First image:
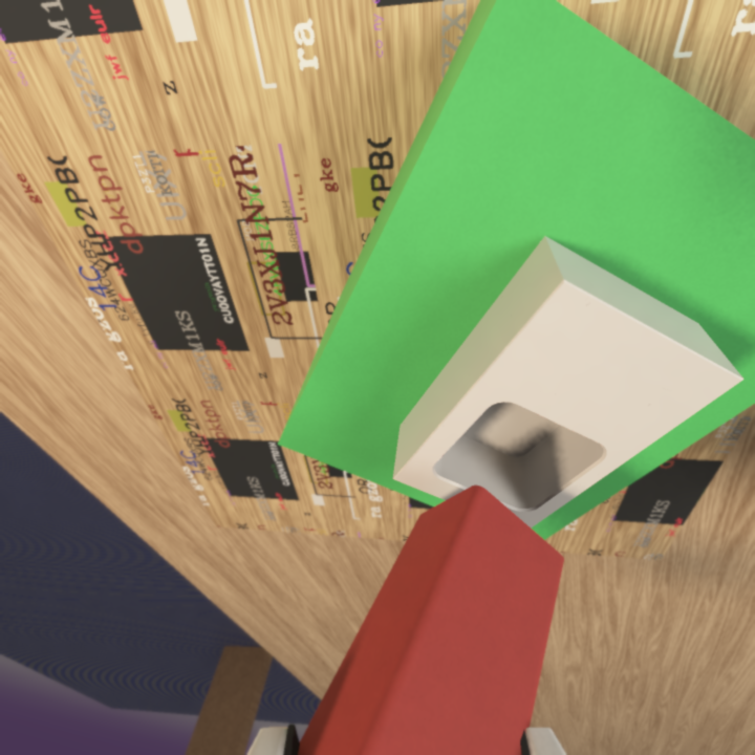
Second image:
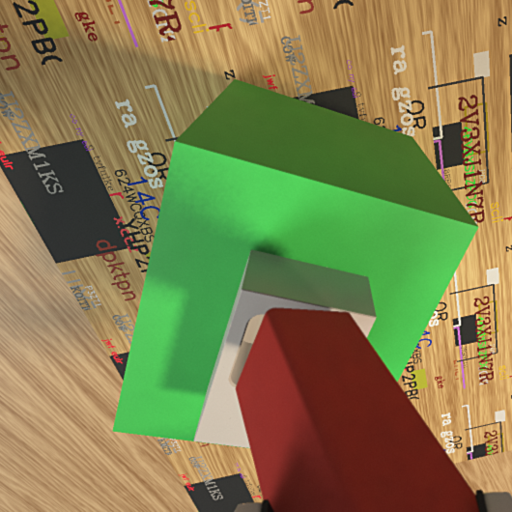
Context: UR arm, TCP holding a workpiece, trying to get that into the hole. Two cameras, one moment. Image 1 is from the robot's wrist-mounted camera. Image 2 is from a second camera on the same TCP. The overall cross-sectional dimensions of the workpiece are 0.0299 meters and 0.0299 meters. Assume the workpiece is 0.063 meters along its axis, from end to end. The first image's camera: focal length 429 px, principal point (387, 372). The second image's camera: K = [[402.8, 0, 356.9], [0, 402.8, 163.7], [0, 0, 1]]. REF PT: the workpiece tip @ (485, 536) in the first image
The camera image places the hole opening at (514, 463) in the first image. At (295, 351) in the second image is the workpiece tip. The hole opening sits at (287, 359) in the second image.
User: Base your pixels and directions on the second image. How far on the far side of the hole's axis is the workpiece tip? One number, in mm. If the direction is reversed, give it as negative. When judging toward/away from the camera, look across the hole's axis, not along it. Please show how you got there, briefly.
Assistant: The second image: leading end at (295, 351), hole at (287, 359)
The first image: leading end at (485, 536), hole at (514, 463)
Let g be the gap along the axis, d the offset away from the second image's camera, and s the offset to the right in the second image
s ≈ 2.6 mm
In the second image it looks -2.3 mm out along the axis: 0.74 g + 0.67 d - 0.01 s = -2.3
In the first image it looks 19.0 mm out along the axis: 0.77 g - 0.56 d - 0.29 s = 19.0
Solving: g = 12.9 mm, d = -17.6 mm
So: -17.6
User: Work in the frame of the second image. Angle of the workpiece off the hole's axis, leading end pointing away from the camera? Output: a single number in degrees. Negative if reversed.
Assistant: 3
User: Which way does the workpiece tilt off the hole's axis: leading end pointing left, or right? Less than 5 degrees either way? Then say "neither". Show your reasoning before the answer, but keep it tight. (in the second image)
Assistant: Leading end at (295, 351)
30 mm back along its center line: (334, 436)
If it were straight, that would be at (291, 451)
The difference has a component of 43.1 px right
At about 4.1 px/mm, that's 43.1 / 4.1 = 10.5 mm
Its back end leans asin(10.5 / 30) = 20° that way, so its leading end points left
So: Left
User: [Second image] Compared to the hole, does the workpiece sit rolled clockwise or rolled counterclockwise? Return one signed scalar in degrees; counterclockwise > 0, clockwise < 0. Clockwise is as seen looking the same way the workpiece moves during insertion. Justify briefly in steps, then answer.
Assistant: Across its leading end, its midline runs from (249, 351) to (336, 351)
Matched to the hole, that would run from (248, 355) to (337, 347)
So it's rolled about 5° clockwise
So: -5
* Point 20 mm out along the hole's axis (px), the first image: (524, 530)
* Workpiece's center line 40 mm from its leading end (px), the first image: (427, 693)
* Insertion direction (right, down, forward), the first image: [0.12, -0.63, 0.77]
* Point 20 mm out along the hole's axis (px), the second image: (283, 412)
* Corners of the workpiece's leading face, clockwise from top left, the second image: (267, 306), (353, 312), (319, 388), (232, 394)
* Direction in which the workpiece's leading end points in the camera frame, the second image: [-0.45, -0.32, 0.83]
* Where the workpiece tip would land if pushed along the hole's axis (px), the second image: (297, 321)
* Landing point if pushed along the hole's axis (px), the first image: (483, 497)
